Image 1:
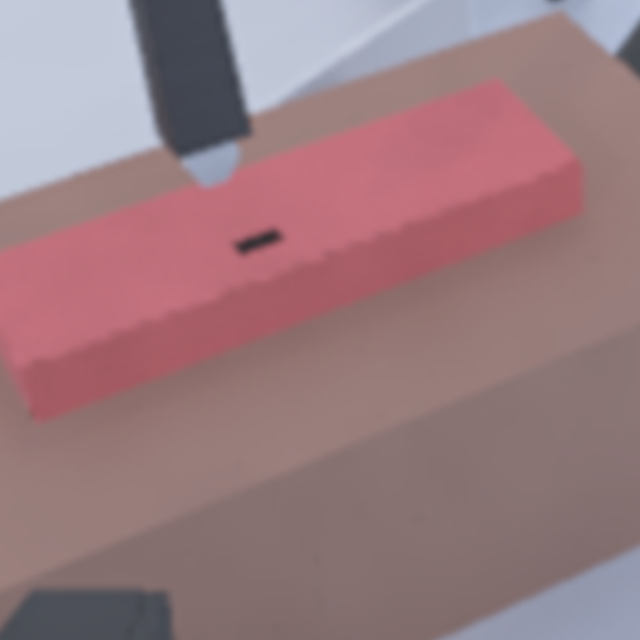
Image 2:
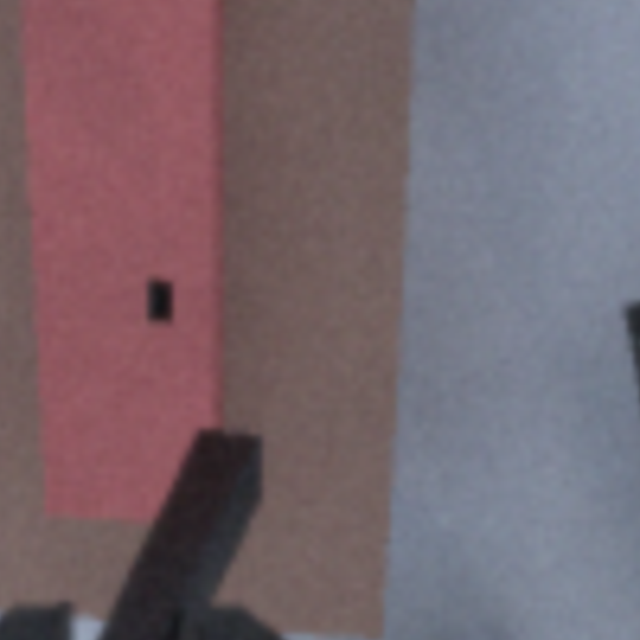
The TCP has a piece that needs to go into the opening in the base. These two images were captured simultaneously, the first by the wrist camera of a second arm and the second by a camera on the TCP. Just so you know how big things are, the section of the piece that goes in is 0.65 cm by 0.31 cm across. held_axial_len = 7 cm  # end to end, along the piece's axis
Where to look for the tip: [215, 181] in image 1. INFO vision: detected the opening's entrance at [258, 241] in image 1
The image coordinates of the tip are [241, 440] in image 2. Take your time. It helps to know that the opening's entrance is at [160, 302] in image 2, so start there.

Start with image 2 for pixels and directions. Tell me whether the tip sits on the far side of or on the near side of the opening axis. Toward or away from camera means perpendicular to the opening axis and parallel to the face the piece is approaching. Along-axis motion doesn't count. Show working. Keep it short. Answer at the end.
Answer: Image 2: tip at [241, 440], opening at [160, 302]
Image 1: tip at [215, 181], opening at [258, 241]
Let g be the gap along the axis, d the offset away from image 2's camera, and s the offset to the right in image 2
s ≈ 15.4 mm
In image 2 it looks 13.5 mm out along the axis: 0.45 g + 0.89 d - 0.06 s = 13.5
In image 1 it looks 8.3 mm out along the axis: 0.79 g - 0.03 d - 0.61 s = 8.3
Solving: g = 22.6 mm, d = 4.8 mm
Answer: Far side
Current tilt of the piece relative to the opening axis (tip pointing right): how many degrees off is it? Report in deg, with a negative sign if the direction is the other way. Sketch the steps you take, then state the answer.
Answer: Tip at [241, 440]
30 mm back along its center line: [181, 565]
If it were straight, that would be at [214, 571]
The difference has a component of 32.5 px left
At about 8.74 px/mm, that's 32.5 / 8.74 = 3.7 mm
Its back end leans asin(3.7 / 30) = 7° that way, so its tip points right
Answer: 7
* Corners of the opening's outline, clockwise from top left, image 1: [231, 243], [276, 226], [285, 239], [240, 256]
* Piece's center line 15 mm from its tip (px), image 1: [191, 74]
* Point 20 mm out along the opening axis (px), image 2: [137, 368]
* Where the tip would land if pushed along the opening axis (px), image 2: [258, 360]
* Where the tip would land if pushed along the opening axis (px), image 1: [241, 318]
